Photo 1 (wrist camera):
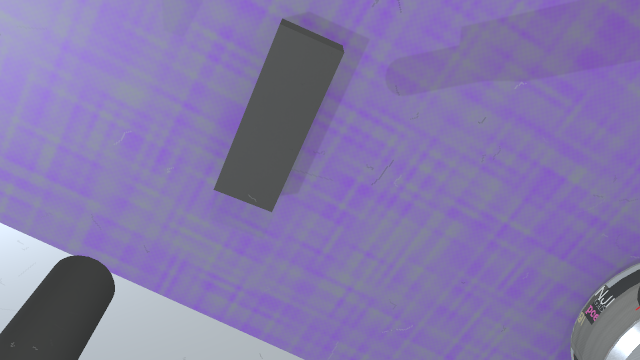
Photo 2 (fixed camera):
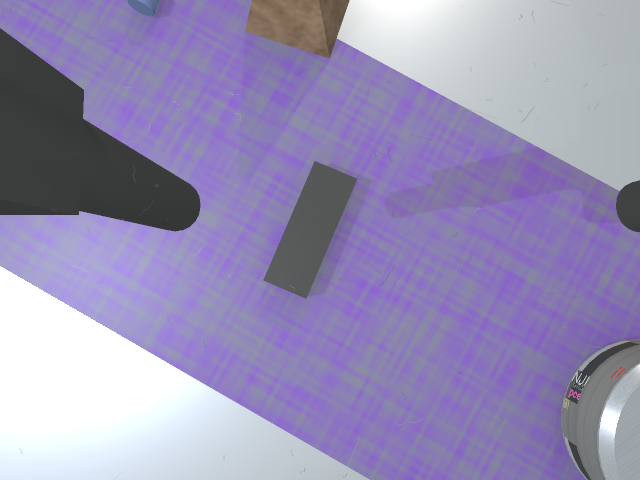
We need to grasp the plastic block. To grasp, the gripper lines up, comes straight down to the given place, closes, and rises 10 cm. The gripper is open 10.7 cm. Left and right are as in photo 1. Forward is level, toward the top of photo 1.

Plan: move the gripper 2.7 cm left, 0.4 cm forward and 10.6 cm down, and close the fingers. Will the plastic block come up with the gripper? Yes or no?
Yes

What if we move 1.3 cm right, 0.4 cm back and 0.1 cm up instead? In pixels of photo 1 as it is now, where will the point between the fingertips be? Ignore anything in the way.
[441, 303]

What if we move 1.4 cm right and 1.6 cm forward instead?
[453, 214]

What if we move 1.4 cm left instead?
[307, 285]

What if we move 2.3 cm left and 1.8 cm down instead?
[271, 240]

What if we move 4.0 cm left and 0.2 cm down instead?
[182, 279]

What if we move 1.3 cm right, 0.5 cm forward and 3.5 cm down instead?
[414, 191]

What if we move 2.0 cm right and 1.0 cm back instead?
[469, 324]
